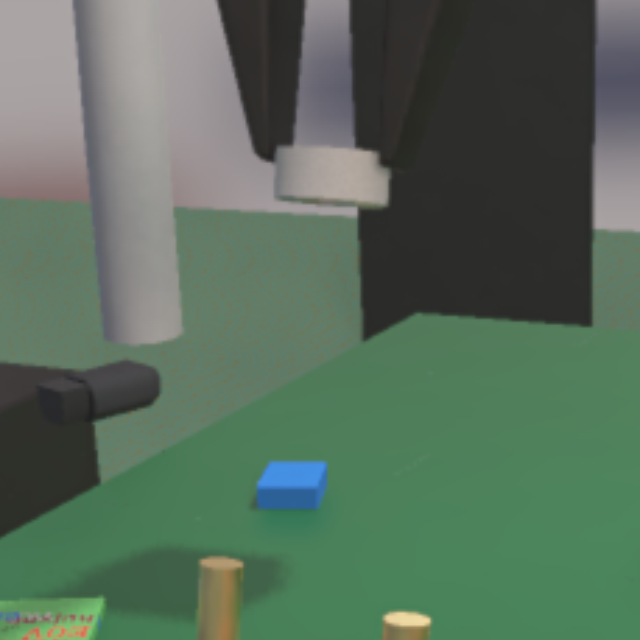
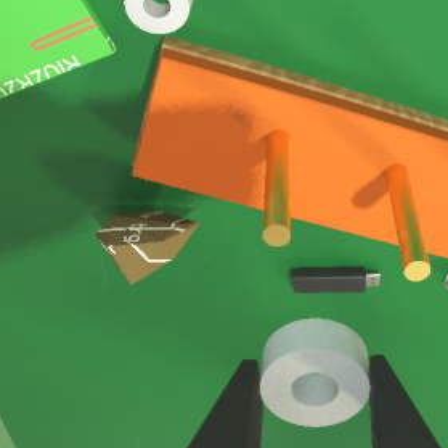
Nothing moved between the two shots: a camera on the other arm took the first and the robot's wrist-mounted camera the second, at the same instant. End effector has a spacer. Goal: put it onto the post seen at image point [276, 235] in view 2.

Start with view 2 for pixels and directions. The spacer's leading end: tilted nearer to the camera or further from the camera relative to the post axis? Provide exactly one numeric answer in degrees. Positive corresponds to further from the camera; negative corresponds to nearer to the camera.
5
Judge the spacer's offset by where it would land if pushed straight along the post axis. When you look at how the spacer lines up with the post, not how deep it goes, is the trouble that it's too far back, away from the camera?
No
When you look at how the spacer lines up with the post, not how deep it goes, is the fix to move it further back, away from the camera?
Yes
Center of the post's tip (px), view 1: (221, 563)
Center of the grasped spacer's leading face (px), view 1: (330, 202)
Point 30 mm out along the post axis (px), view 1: (228, 413)
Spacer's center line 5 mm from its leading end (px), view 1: (332, 177)
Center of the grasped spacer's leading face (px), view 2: (315, 358)
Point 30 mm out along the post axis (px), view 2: (275, 303)
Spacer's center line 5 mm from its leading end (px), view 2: (314, 374)
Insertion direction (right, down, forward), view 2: [-0.02, -0.59, 0.81]
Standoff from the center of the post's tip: 70 mm
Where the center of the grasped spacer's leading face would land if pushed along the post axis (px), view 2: (307, 175)
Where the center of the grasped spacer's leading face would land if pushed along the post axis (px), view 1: (308, 547)
